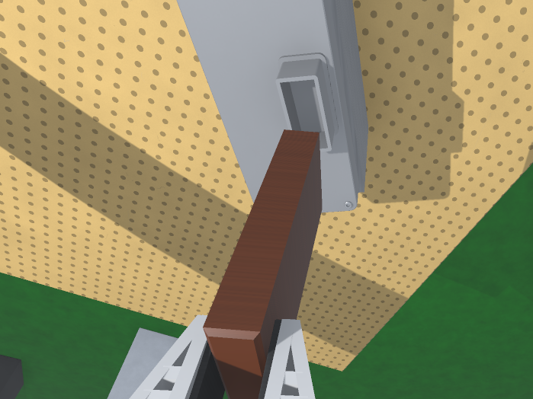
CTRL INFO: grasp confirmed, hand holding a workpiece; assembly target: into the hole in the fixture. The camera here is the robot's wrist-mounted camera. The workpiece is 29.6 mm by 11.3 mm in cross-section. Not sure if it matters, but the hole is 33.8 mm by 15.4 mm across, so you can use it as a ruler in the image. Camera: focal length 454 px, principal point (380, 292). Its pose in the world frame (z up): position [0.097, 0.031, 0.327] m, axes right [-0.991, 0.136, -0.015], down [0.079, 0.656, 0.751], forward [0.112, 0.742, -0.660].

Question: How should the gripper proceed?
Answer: Tilt the workpiece's rear end 3° right, pivoting on its tip. Roll it 9° counterclockwise, as seen from its rear end. Shift the workpiece 4.6 mm left and 18.6 mm away from the camera. Then push it straight in.

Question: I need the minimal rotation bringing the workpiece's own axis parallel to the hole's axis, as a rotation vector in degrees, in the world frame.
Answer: [-2, -2, 0]

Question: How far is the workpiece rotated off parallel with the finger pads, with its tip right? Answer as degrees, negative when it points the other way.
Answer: 2

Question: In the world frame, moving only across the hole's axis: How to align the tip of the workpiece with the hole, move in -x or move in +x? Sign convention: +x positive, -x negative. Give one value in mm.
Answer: 12.4

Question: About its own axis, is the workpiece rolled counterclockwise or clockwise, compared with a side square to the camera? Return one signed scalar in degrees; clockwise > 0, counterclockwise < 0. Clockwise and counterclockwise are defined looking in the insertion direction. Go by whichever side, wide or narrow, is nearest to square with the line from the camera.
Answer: -18

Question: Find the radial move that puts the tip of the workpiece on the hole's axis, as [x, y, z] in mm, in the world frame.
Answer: [12.4, 14.5, 0.0]

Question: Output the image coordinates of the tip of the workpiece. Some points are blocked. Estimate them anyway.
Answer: (305, 169)

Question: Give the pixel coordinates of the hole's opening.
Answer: (305, 117)

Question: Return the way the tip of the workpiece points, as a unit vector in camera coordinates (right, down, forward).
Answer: [0.05, -0.73, 0.69]

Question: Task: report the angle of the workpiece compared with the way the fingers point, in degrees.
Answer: 3°

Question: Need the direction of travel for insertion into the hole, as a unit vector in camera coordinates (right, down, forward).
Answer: [0.02, -0.75, 0.66]

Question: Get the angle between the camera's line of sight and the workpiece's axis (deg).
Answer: 34°

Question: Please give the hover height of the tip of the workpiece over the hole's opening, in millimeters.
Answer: 67.3 mm

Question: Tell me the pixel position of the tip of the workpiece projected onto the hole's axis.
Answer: (282, 206)

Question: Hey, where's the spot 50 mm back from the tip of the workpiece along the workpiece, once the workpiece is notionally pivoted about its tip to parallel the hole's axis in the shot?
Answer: (282, 274)
